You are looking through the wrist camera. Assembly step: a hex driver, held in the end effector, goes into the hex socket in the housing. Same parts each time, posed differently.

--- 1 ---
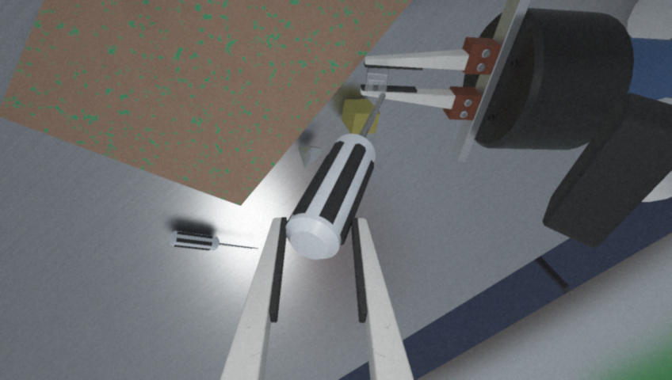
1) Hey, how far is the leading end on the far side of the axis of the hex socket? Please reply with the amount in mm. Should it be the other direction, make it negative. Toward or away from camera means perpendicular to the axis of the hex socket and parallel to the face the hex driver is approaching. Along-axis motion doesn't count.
+2.5
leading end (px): [382, 95]
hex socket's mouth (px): [375, 87]
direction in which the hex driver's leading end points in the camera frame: [0.32, -0.61, 0.72]
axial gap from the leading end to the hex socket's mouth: 3.1 mm

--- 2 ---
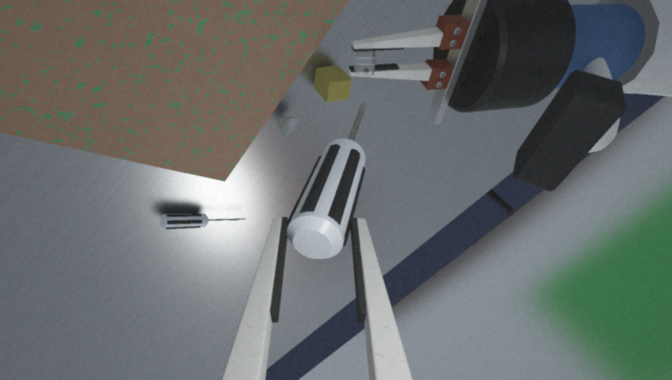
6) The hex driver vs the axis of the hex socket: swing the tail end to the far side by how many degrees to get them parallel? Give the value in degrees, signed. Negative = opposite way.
+14.6
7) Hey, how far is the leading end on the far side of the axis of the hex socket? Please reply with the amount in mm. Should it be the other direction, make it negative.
+4.5
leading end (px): [363, 105]
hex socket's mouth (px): [366, 70]
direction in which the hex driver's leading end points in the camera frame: [0.22, -0.57, 0.79]
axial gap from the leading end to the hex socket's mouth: 30.0 mm

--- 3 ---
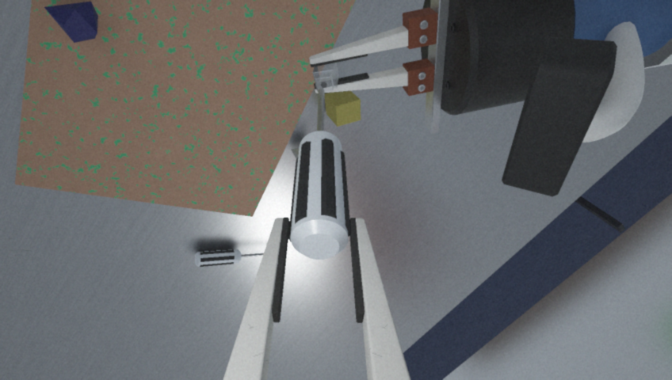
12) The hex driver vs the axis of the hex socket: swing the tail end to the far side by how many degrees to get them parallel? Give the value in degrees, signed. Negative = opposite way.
+4.2
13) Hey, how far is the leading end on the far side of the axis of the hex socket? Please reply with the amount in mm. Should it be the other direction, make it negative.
+1.0
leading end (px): [321, 90]
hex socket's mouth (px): [323, 85]
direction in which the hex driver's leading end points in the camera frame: [-0.01, -0.65, 0.76]
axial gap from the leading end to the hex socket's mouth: 5.1 mm

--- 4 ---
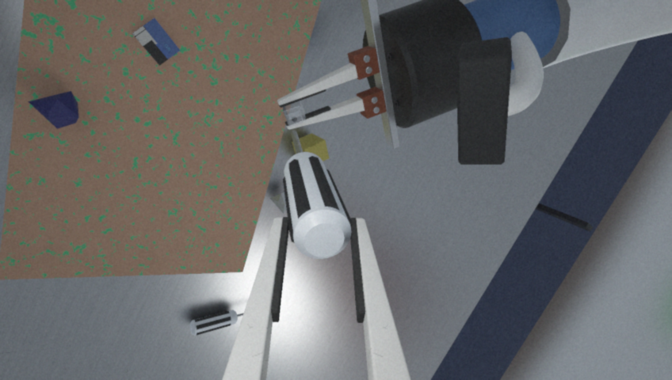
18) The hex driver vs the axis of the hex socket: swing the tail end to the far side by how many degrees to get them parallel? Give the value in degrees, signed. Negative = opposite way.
+7.2
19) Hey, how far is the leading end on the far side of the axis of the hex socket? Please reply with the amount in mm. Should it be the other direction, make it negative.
-1.3
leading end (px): [293, 132]
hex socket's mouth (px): [294, 119]
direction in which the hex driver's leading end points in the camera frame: [-0.17, -0.44, 0.88]
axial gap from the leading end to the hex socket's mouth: 25.3 mm

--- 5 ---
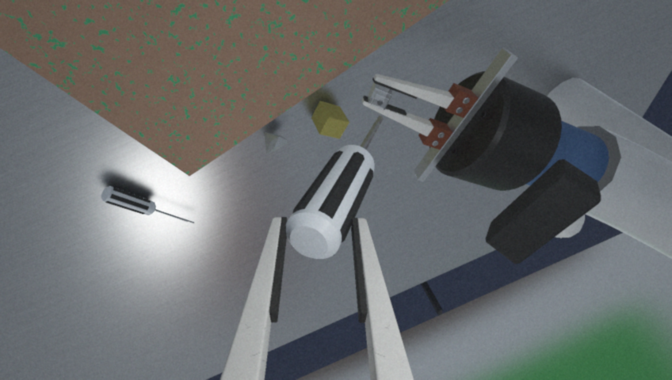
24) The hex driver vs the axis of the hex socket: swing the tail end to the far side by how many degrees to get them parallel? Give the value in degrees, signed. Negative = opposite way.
+6.4
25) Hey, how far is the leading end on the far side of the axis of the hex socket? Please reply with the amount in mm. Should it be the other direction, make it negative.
-2.9
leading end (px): [380, 118]
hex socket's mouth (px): [379, 102]
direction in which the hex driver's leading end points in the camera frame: [0.32, -0.51, 0.80]
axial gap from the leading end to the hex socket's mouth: 29.5 mm

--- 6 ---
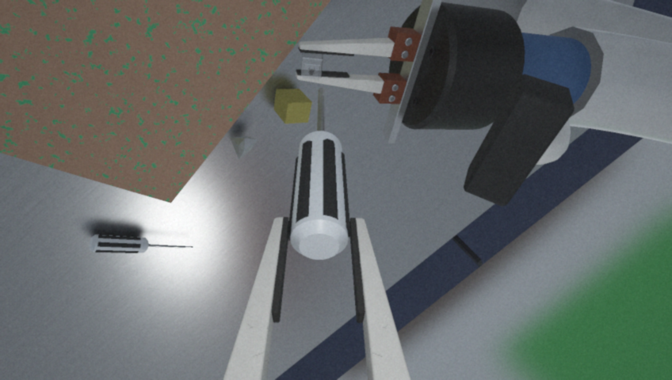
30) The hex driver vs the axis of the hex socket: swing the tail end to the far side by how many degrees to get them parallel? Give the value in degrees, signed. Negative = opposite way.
+0.1
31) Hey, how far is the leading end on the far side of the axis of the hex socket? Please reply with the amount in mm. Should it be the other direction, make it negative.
+5.9
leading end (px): [321, 90]
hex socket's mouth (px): [311, 72]
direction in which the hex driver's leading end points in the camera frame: [-0.01, -0.65, 0.76]
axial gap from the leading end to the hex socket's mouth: 12.0 mm

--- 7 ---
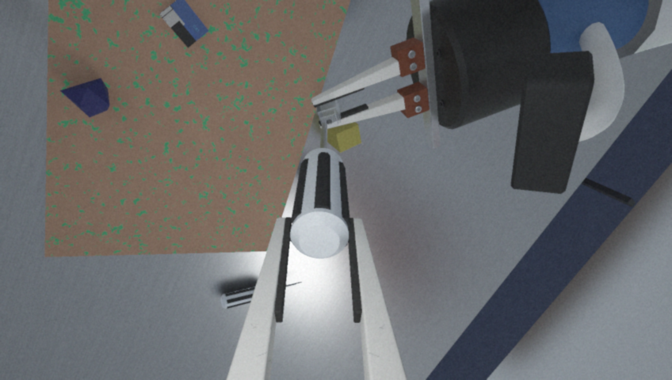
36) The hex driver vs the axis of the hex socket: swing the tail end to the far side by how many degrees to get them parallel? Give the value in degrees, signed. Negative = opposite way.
+11.7
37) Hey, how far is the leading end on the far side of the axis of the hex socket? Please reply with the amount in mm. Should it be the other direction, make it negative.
-1.7
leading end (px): [324, 125]
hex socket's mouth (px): [329, 122]
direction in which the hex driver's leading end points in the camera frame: [0.00, -0.48, 0.88]
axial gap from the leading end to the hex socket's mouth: 6.7 mm

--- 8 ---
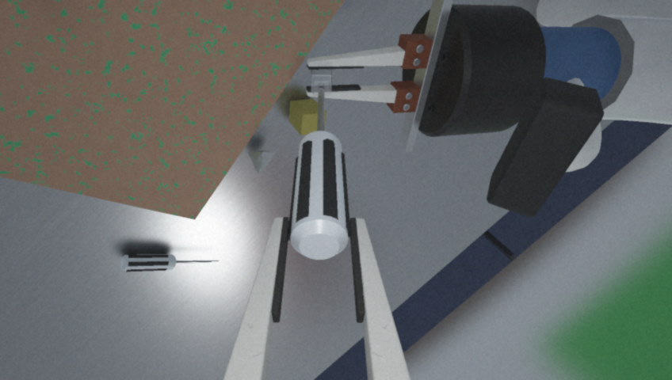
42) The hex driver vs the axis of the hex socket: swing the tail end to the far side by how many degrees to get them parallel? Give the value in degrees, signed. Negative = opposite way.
0.0
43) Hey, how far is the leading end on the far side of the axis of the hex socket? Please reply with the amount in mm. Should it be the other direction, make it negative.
0.0
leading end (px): [321, 90]
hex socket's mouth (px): [321, 88]
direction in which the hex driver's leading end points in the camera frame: [-0.01, -0.65, 0.76]
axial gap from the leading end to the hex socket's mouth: 2.0 mm
